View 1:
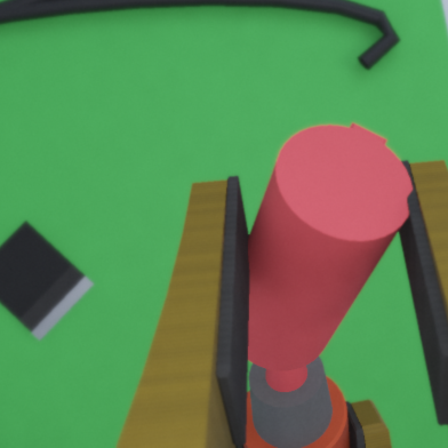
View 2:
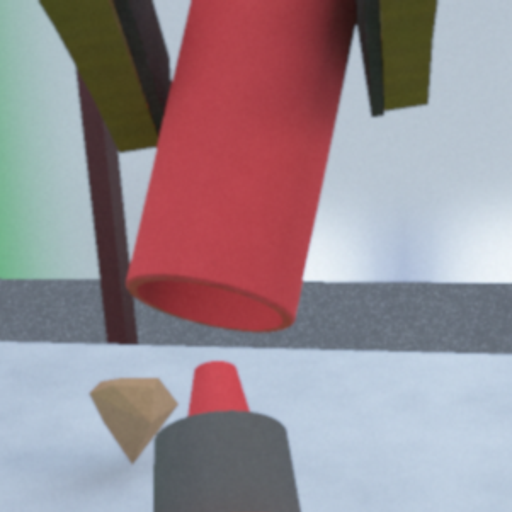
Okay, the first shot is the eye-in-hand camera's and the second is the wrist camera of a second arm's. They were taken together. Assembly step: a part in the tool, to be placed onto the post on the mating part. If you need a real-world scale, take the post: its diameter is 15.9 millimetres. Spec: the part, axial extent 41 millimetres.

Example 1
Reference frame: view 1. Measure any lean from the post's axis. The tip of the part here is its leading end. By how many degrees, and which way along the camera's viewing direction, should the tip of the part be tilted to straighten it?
15° toward the camera
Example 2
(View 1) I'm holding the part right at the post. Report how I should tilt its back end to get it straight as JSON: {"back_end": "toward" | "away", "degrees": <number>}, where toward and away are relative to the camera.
{"back_end": "away", "degrees": 15}
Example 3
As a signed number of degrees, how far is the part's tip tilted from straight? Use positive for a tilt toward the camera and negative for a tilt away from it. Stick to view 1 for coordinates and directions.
-15°
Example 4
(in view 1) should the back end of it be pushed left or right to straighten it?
left
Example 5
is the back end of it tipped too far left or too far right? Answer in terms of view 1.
right
